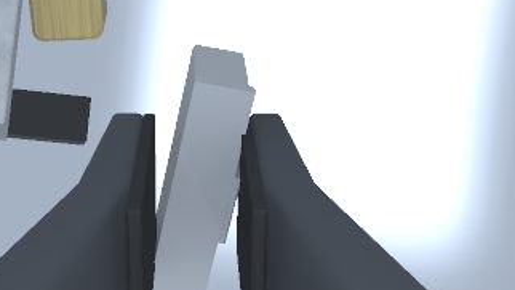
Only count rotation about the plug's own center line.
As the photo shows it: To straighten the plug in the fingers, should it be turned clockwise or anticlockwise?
anticlockwise
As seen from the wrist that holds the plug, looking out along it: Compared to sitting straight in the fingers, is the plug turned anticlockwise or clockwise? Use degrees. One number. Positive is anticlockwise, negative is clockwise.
-12
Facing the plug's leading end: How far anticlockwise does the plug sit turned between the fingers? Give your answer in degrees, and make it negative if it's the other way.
12
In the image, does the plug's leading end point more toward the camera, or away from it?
away
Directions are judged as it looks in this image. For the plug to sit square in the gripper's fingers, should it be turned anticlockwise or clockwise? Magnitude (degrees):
anticlockwise, 12 degrees
